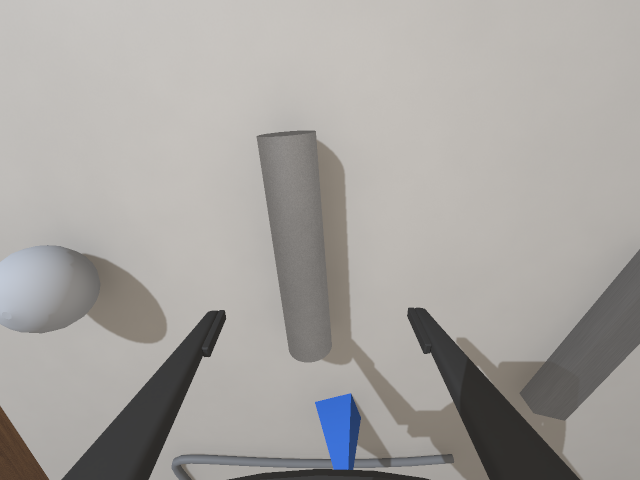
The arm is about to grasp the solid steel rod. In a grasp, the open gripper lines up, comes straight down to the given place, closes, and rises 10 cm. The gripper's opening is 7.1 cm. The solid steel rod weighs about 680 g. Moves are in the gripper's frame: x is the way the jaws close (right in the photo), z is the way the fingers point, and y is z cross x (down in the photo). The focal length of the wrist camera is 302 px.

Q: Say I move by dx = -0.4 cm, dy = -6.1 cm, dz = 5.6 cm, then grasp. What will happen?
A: It slips out of the fingers as they lift.

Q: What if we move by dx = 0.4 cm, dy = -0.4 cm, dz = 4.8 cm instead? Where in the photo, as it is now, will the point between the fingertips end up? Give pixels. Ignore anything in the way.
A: (324, 249)

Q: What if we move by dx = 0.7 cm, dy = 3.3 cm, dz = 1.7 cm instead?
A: (332, 345)

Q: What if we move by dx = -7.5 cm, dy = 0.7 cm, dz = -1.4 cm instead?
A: (108, 355)

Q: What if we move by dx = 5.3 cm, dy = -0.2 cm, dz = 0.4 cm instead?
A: (449, 300)
